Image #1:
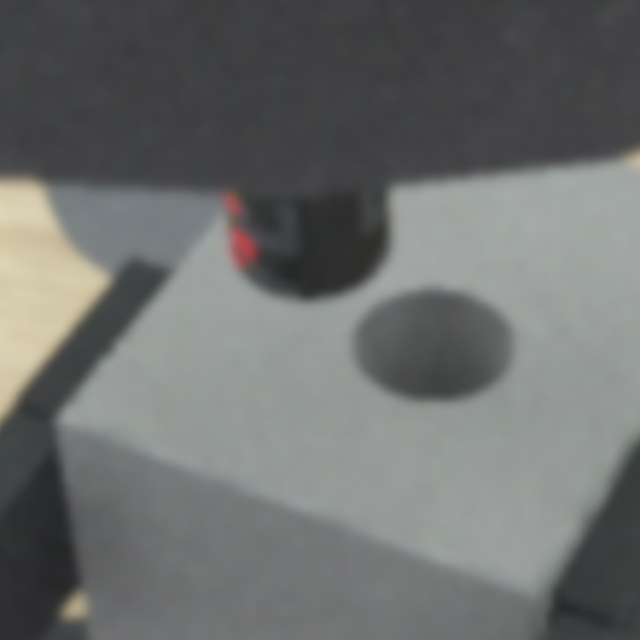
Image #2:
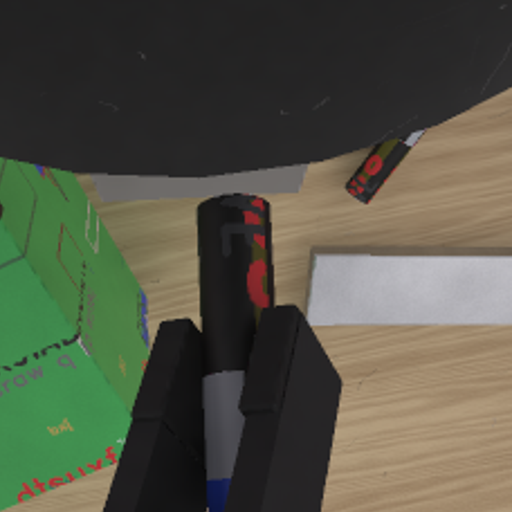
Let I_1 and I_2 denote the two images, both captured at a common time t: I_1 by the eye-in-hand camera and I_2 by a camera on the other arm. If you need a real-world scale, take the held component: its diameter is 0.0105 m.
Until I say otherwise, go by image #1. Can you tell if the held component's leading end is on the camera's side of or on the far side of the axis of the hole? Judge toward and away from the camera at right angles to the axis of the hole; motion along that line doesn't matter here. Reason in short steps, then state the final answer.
Image #1: leading end at (311, 246), hole at (433, 344)
Image #2: leading end at (233, 205), hole at (183, 152)
Let g be the gap along the axis, d the offset away from image #1's camera, and s the offset to the right in image #1
s ≈ -8.1 mm
In image #1 it looks 6.1 mm out along the axis: 0.73 g + 0.69 d + 0.02 s = 6.1
In image #2 it looks 7.6 mm out along the axis: 0.95 g + 0.29 d + 0.15 s = 7.6
Solving: g = 9.6 mm, d = -1.1 mm
Final answer: Camera's side

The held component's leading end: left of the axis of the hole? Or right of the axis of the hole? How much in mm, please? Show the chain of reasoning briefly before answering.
Leading end at (311, 246), hole at (433, 344)
Gap along the axis ≈ 9.6 mm
Pushed straight in, it lands at (314, 354)
Its miss has a component of 119.1 px left
Scale that way ≈ 14.68 px/mm
Offset = 119.1 / 14.68 = 8.1 mm
Final answer: 8.1 mm left

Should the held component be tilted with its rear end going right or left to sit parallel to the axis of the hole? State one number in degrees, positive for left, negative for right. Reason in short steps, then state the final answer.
Leading end at (311, 246)
10 mm back along its center line: (303, 129)
If it were straight, that would be at (307, 121)
The difference has a component of 4.0 px left
At about 16.31 px/mm, that's 4.0 / 16.31 = 0.2 mm
Its rear end leans asin(0.2 / 10) = 1° that way, so its leading end points right
Final answer: -1

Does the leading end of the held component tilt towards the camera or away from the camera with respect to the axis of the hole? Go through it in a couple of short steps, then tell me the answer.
Leading end at (311, 246)
10 mm back along its center line: (303, 129)
If it were straight, that would be at (307, 121)
The difference has a component of 7.2 px towards the camera
At about 10.37 px/mm, that's 7.2 / 10.37 = 0.7 mm
Its rear end leans asin(0.7 / 10) = 4° that way, so its leading end points away from the camera
Final answer: Away
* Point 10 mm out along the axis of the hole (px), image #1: (436, 231)
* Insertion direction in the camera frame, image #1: [0.00, 0.63, 0.78]
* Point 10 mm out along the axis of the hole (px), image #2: (186, 218)
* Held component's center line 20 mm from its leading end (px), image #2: (239, 343)
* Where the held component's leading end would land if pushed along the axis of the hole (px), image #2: (229, 140)

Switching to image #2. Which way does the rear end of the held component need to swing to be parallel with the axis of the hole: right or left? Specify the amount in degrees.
0 deg
